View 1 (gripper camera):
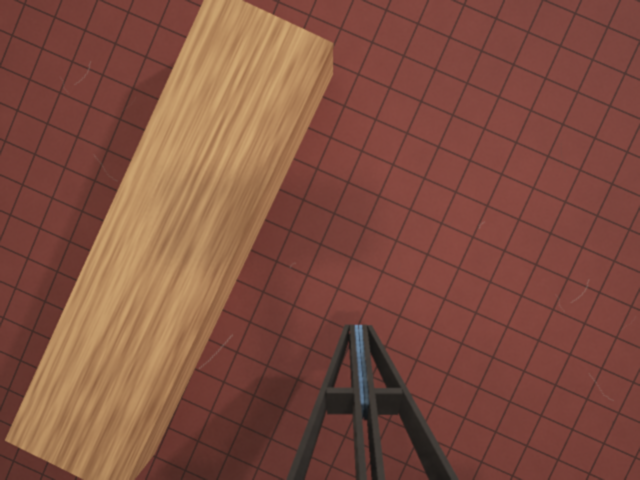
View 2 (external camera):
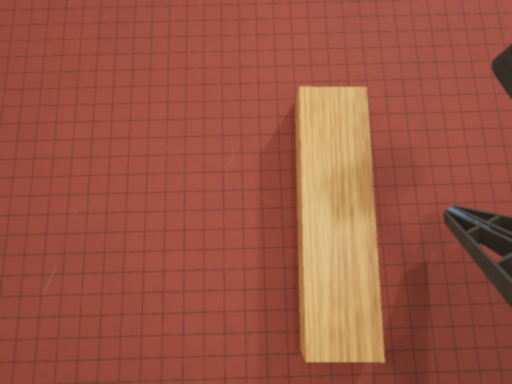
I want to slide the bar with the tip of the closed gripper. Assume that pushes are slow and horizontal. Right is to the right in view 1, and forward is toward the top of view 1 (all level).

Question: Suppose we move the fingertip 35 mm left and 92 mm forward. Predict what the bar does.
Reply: It slides, and turns counterclockwise by about 15° (seen from above).
